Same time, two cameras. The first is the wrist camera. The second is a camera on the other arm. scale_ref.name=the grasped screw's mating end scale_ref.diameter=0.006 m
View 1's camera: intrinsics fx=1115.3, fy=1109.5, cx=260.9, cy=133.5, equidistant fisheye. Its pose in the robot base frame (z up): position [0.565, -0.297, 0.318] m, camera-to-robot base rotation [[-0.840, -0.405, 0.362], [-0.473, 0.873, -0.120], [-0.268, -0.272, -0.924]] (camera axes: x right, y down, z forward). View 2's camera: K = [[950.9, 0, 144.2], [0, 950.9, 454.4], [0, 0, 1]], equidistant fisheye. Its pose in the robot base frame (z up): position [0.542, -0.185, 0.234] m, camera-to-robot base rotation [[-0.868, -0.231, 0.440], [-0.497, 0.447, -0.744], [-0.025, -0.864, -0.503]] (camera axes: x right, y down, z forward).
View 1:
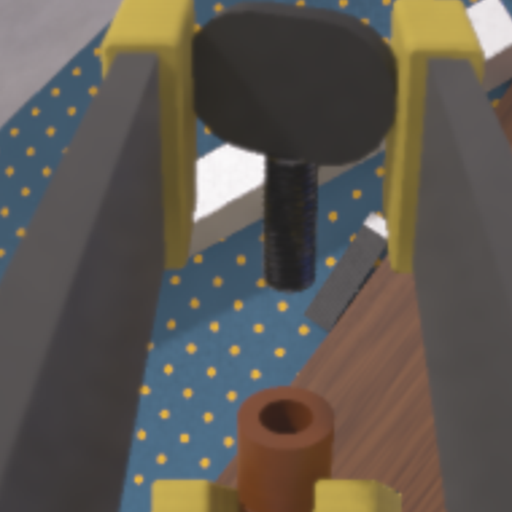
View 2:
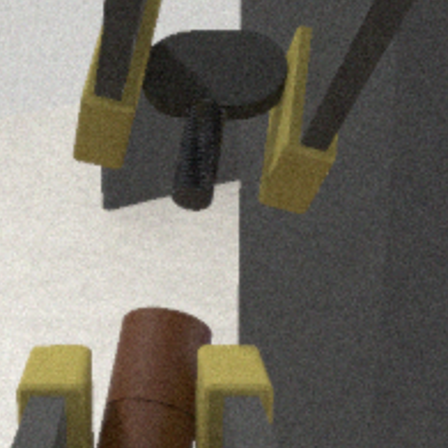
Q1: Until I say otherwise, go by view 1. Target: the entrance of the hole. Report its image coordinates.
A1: (285, 416)

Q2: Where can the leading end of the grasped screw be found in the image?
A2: (289, 279)

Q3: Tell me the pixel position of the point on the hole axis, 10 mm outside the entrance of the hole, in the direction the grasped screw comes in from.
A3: (287, 351)

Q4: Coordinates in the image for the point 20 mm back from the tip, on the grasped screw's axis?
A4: (291, 116)

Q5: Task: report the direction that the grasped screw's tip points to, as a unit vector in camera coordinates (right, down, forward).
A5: [0.00, 0.90, 0.44]

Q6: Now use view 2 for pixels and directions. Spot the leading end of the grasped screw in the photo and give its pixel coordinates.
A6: (191, 200)

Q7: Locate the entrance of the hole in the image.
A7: (167, 328)

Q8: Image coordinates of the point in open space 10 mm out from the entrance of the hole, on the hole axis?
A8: (179, 262)

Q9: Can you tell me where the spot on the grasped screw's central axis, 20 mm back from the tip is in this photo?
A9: (210, 92)

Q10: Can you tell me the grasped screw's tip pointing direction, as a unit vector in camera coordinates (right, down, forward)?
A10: [-0.17, 0.94, -0.31]

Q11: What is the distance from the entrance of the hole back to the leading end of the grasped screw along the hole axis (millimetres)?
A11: 20.2

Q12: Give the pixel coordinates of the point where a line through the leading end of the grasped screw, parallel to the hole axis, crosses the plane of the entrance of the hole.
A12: (167, 328)

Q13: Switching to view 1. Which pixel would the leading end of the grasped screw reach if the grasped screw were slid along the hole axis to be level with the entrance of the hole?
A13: (286, 417)
